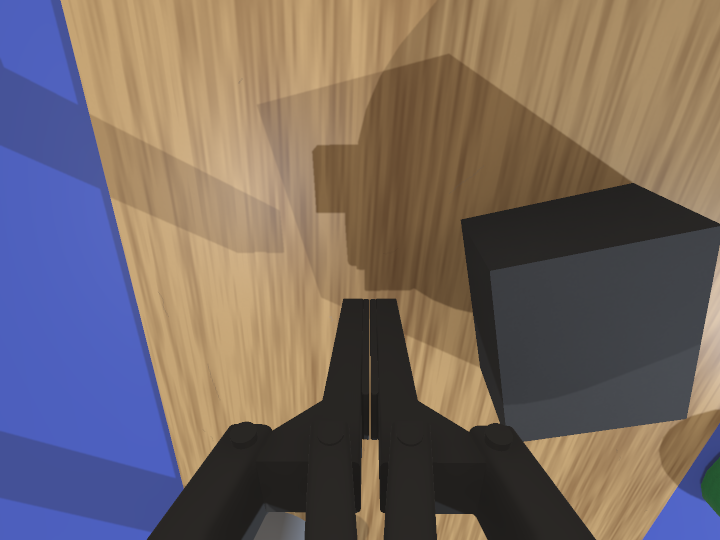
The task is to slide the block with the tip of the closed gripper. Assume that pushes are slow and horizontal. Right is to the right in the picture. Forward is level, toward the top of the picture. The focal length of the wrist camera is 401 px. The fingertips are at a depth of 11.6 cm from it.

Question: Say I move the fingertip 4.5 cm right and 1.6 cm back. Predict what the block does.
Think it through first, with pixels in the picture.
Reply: The push goes from [369, 319] to [516, 364].
In the picture, it goes mostly right.
The center of mass is at [569, 315]. Projected to the push's height, it's at [574, 322].
The push's line passes below the center of mass.
Pushing right, below the center of mass, turns it counterclockwise.
Answer: It slides, and turns counterclockwise by about 20° (seen from above).
